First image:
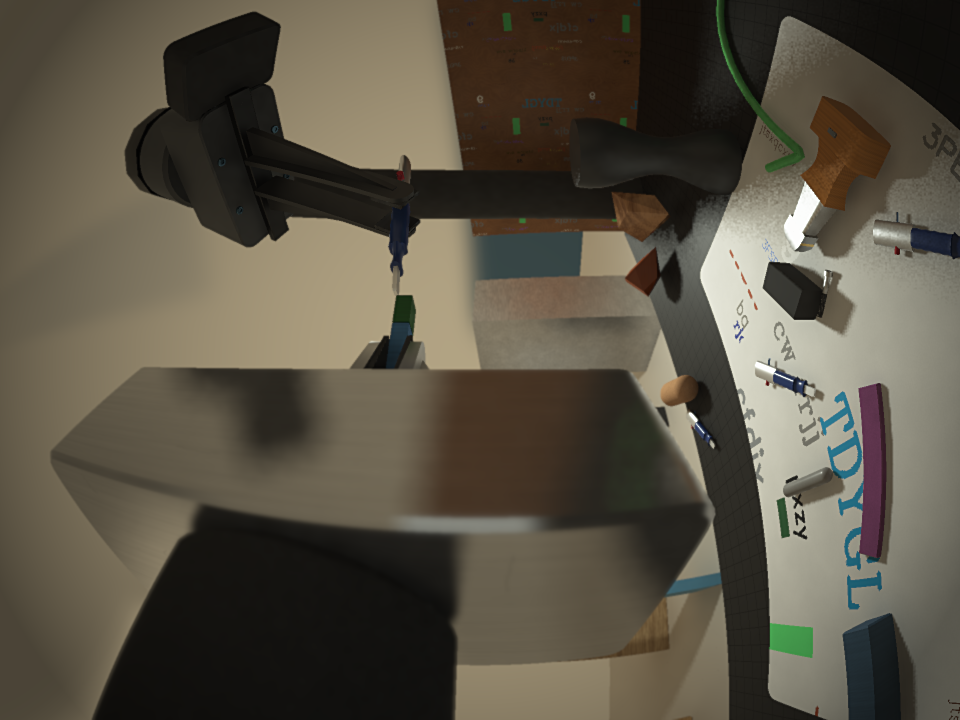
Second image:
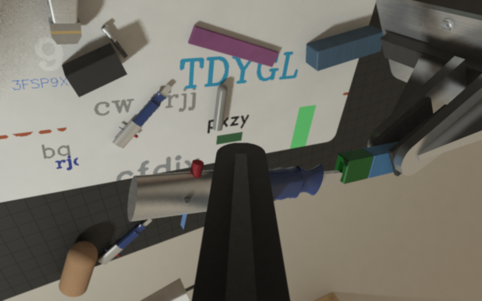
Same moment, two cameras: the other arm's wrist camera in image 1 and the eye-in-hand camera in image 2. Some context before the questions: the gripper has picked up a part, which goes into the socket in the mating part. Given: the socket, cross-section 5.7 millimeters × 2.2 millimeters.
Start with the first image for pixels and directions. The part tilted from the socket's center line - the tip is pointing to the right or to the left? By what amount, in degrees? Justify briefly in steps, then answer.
Tip at [395, 293]
50 mm back along its center line: [402, 198]
If it were straight, that would be at [410, 210]
The difference has a component of 9.6 px to the left
At about 2.16 px/mm, that's 9.6 / 2.16 = 4.4 mm
Its rear end leans asin(4.4 / 50) = 5° that way, so its tip points to the right
Final answer: 5° right

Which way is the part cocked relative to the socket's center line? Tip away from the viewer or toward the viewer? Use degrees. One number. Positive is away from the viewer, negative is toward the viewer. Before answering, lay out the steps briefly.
Tip at [395, 293]
50 mm back along its center line: [402, 198]
If it were straight, that would be at [410, 210]
The difference has a component of 11.1 px toward the viewer
At about 1.65 px/mm, that's 11.1 / 1.65 = 6.7 mm
Its rear end leans asin(6.7 / 50) = 8° that way, so its tip points away from the viewer
Final answer: 8

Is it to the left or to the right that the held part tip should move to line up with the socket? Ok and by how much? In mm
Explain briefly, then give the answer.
Tip at [395, 293], socket at [406, 302]
Gap along the axis ≈ 4.5 mm
Pushed straight in, it lands at [394, 302]
Its miss has a component of 12.2 px to the left
Scale that way ≈ 2.63 px/mm
Offset = 12.2 / 2.63 = 4.6 mm
Final answer: 4.6 mm right

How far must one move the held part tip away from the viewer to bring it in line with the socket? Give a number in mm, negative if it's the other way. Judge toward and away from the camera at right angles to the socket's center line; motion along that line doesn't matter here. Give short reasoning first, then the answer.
The first image: tip at [395, 293], socket at [406, 302]
The second image: tip at [339, 177], socket at [340, 168]
Let g be the gap along the axis, d the offset away from the first image's camera, and s the offset to the right in the first image
s ≈ -4.6 mm
In the first image it looks 2.9 mm out along the axis: 0.8 g - 0.59 d - 0.01 s = 2.9
In the second image it looks 3.0 mm across the axis (down is positive): 0.92 d - 0.39 s = 3.0
Solving: g = 4.5 mm, d = 1.3 mm
Final answer: -1.3

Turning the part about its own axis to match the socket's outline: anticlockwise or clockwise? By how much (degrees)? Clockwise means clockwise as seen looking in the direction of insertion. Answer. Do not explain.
1° anticlockwise
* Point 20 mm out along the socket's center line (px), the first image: [411, 263]
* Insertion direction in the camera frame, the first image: [0.00, 0.88, -0.48]
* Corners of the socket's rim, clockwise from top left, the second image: [340, 160], [344, 163], [340, 176], [336, 173]
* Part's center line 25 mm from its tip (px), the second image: [284, 183]
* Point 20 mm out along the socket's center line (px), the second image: [295, 178]
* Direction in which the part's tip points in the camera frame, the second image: [0.83, -0.03, 0.56]
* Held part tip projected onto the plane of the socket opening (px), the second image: [349, 175]

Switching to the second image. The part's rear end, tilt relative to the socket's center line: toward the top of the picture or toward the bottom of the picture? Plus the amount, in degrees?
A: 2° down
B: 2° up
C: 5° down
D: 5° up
D

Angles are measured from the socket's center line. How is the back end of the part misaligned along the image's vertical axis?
Tilted up
